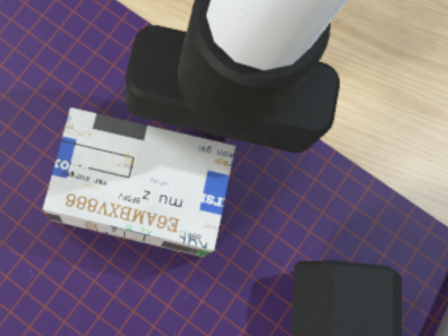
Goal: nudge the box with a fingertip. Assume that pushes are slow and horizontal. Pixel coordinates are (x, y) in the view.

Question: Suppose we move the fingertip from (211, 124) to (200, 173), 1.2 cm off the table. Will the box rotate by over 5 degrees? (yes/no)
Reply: yes
